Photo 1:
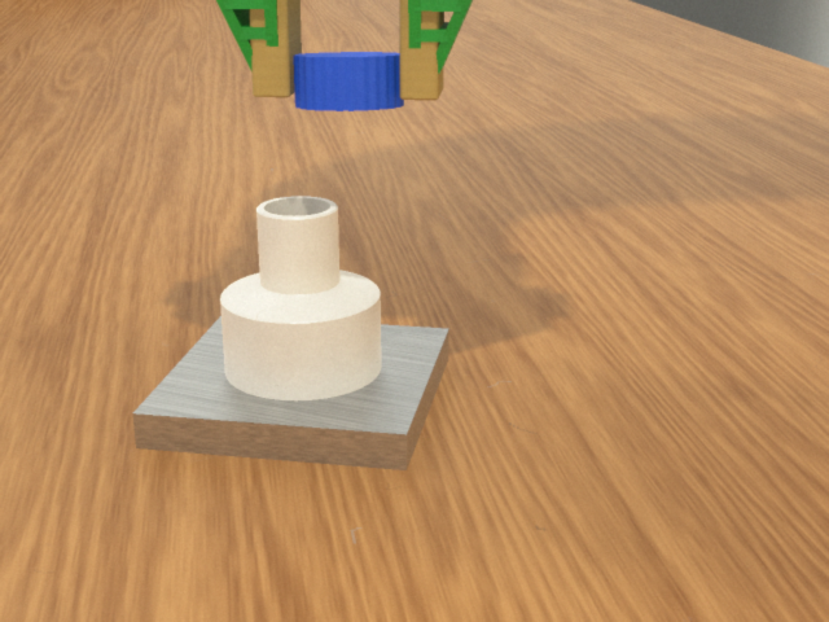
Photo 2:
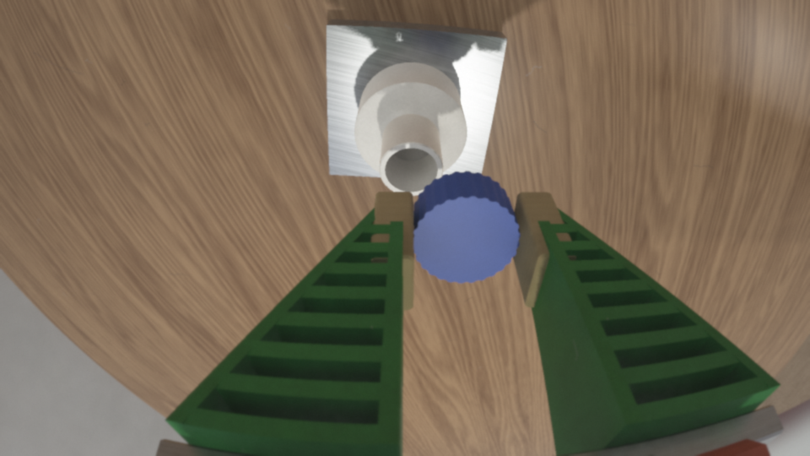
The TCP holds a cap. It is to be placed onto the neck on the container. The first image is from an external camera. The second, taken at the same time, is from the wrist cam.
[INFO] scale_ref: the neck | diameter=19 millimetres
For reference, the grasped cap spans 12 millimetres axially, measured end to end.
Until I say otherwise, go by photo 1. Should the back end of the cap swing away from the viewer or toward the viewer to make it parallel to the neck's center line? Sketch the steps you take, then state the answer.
Leading end at x=349, y=106
10 mm back along its center line: x=348, y=61
If it were straight, that would be at x=348, y=61
The difference has a component of 0.8 px away from the viewer
At about 0.72 px/mm, that's 0.8 / 0.72 = 1.1 mm
Its back end leans asin(1.1 / 10) = 6° that way, so its leading end points toward the viewer
So: Toward
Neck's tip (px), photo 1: x=297, y=206
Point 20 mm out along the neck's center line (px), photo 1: x=293, y=121
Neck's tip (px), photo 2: x=411, y=170
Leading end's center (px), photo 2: x=462, y=214
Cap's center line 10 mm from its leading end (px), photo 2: x=466, y=239
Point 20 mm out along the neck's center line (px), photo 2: x=411, y=214
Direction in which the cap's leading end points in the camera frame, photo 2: [0.02, -0.55, 0.84]
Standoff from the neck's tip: 23.3 mm
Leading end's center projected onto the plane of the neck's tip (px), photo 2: x=454, y=163
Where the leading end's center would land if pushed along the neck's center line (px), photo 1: x=351, y=205

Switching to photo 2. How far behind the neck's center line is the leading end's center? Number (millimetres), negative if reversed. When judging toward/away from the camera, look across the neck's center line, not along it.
-1.2
